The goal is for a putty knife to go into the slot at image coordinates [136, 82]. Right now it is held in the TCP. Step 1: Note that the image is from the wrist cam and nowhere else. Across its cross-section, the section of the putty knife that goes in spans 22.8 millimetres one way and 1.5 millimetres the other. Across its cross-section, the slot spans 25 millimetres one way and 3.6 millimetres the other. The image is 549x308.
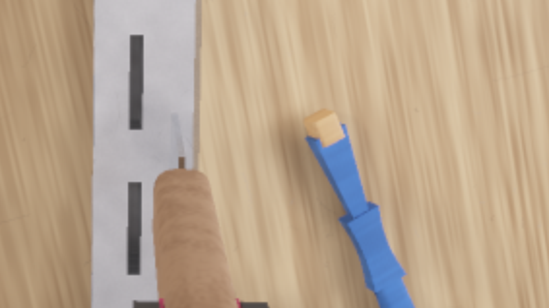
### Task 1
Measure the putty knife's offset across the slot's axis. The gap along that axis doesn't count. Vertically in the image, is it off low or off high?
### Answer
Low
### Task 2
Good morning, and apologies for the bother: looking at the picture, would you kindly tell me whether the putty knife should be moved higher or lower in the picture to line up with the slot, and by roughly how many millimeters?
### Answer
Higher, by 14.9 mm
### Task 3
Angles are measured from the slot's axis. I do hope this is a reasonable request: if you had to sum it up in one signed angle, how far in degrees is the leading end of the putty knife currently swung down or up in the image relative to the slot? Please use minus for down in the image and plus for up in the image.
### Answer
+14°
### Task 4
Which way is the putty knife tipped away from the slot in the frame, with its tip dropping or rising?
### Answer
rising
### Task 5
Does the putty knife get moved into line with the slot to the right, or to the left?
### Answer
left
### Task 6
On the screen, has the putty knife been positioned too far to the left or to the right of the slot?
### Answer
It has been positioned too far to the right.
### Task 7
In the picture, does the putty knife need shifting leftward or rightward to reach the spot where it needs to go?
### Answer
It needs shifting leftward.
